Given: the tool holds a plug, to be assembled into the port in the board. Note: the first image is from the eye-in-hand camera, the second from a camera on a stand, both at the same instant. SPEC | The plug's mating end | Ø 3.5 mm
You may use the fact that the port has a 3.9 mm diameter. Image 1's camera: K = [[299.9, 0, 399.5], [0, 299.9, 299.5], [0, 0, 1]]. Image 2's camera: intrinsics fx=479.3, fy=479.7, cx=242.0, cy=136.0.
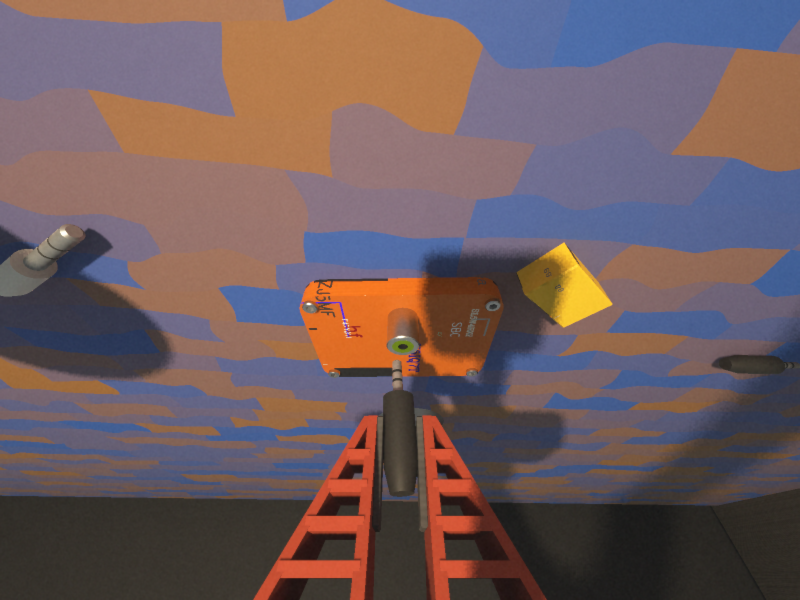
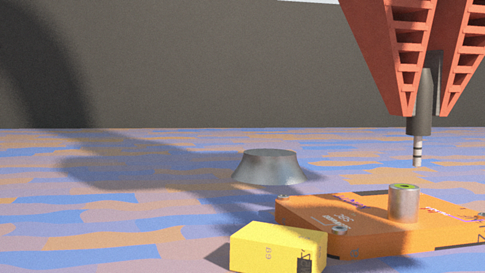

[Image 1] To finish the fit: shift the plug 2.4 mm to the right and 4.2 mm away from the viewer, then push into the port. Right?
Not yet. Swing the plug's back end 2 deg to the left, pivoting on its tip. Then make that move, and guide it straight in.
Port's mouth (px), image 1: [402, 346]
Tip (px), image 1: [396, 361]
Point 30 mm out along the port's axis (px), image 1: [403, 422]
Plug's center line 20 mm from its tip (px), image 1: [398, 414]
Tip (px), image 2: [416, 166]
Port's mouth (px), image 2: [404, 186]
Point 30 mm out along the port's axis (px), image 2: [408, 118]
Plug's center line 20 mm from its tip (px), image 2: [418, 120]
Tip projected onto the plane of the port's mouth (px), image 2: [415, 187]
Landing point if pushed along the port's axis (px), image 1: [396, 340]
